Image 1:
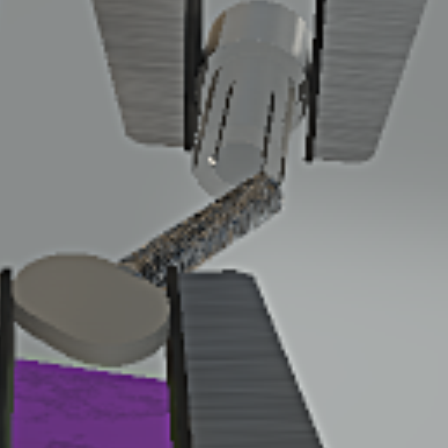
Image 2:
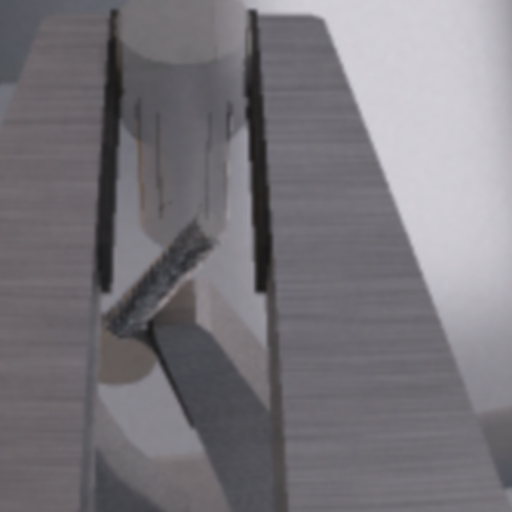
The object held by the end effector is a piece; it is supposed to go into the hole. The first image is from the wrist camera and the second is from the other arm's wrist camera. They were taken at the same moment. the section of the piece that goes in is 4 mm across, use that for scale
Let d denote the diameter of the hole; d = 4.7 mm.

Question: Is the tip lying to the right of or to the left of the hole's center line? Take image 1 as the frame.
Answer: Right
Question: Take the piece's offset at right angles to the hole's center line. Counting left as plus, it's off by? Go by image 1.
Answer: -3.0 mm
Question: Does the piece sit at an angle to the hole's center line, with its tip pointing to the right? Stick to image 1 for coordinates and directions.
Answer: Yes
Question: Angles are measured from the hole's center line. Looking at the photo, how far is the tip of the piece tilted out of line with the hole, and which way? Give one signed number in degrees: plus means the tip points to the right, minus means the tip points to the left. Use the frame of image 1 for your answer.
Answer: 32°
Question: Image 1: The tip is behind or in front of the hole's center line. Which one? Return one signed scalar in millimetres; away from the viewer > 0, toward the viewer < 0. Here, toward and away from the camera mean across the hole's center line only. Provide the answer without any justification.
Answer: 1.0
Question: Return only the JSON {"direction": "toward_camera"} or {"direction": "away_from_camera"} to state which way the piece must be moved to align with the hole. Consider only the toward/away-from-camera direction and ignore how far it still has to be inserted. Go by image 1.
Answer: {"direction": "toward_camera"}
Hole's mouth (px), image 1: (238, 165)
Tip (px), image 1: (267, 193)
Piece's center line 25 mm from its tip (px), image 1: (74, 319)
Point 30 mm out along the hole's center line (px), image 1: (197, 375)
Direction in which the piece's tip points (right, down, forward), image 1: [0.67, -0.36, 0.64]
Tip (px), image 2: (212, 225)
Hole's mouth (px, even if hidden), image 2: (183, 218)
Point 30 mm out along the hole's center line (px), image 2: (183, 395)
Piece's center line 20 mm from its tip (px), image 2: (112, 331)
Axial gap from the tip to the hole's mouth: 2.4 mm
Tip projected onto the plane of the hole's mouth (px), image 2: (213, 209)
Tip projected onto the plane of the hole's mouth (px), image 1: (269, 179)
